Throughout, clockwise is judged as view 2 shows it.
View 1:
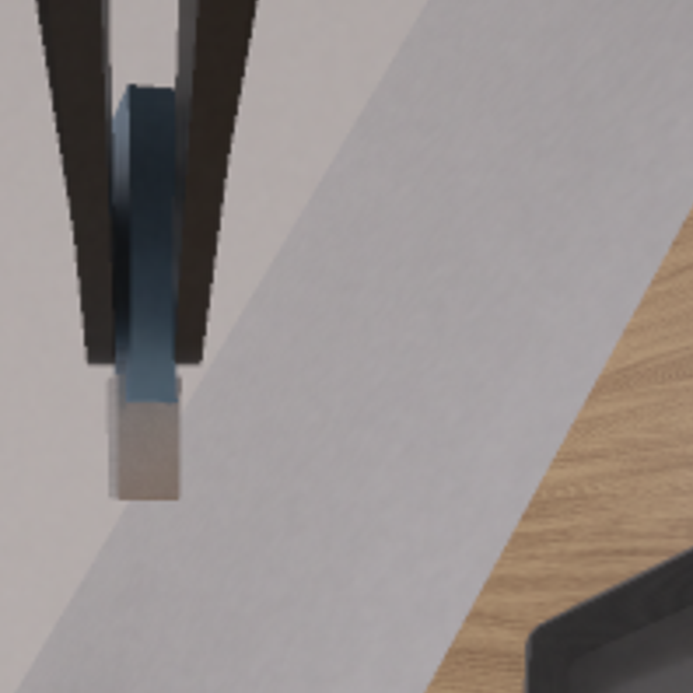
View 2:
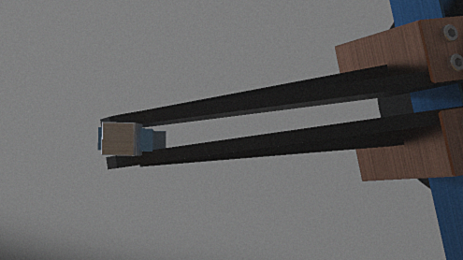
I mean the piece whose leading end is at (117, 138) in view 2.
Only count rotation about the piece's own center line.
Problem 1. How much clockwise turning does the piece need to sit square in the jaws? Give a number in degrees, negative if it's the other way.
-10
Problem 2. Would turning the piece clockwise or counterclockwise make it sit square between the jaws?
Counterclockwise
